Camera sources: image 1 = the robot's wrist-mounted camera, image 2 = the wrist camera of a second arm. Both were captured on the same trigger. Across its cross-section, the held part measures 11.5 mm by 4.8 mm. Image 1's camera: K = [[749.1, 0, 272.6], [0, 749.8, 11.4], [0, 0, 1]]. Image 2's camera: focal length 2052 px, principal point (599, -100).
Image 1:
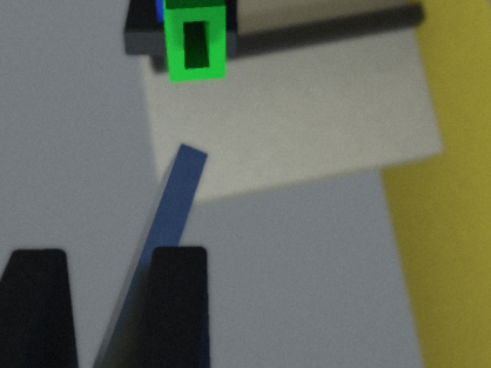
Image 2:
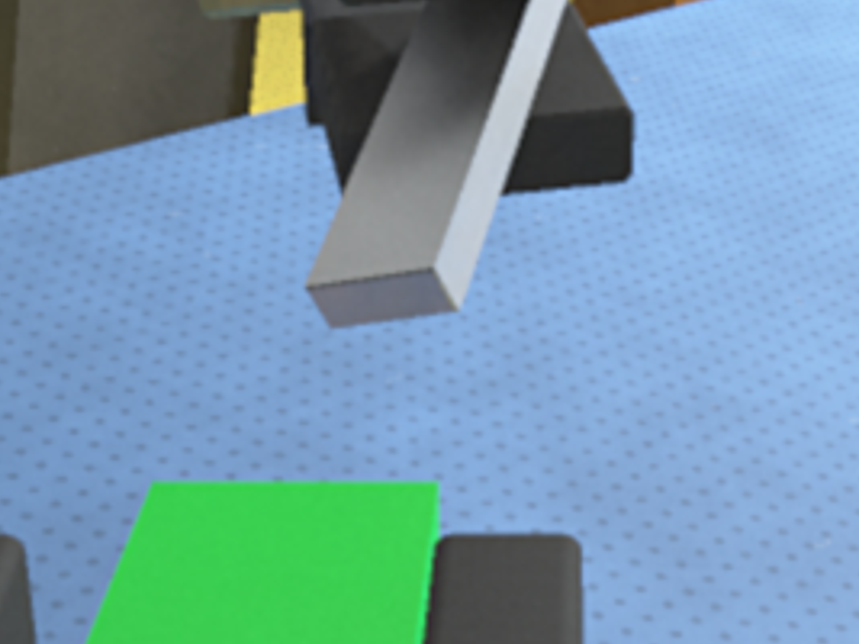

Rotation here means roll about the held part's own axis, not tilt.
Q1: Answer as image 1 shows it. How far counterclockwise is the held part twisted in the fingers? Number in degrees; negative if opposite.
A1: -20

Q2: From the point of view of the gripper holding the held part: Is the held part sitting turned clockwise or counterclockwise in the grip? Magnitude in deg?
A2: 20 degrees clockwise

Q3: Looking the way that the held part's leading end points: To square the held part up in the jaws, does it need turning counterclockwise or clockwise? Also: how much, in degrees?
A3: 20 degrees counterclockwise

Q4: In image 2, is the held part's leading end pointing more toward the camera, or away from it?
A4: toward
